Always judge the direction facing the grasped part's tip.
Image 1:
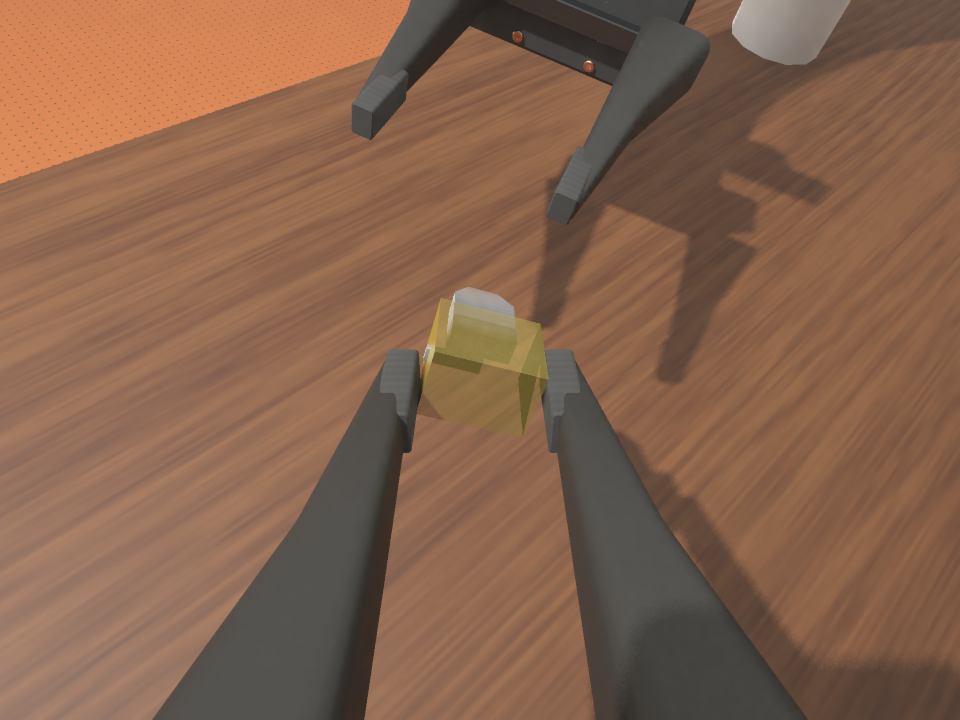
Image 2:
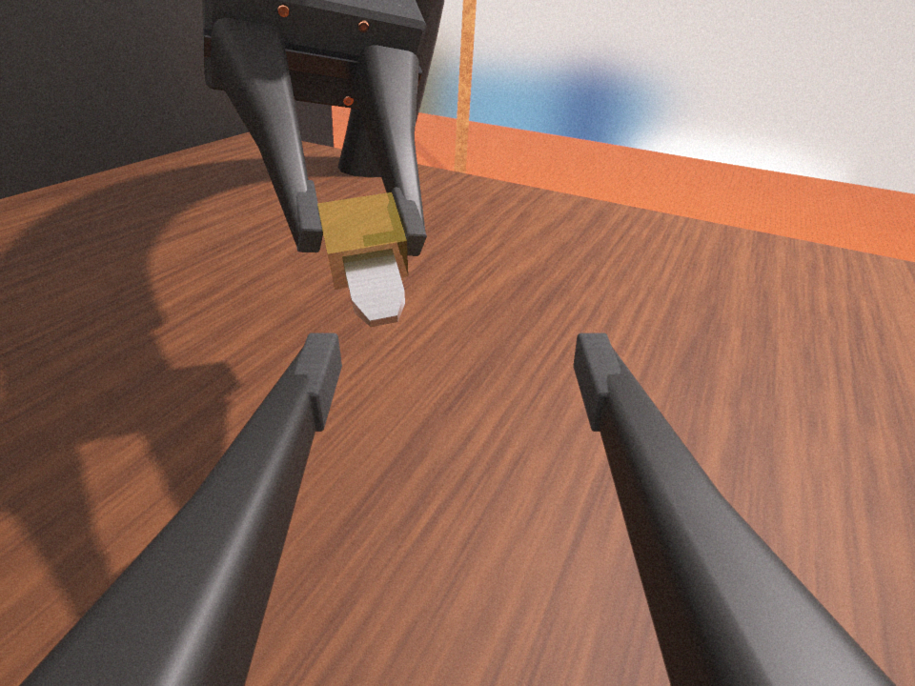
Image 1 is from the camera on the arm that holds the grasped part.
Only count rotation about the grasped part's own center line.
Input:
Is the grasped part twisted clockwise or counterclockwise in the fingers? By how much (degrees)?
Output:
17° counterclockwise
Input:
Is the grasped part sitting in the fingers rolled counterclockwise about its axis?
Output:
Yes
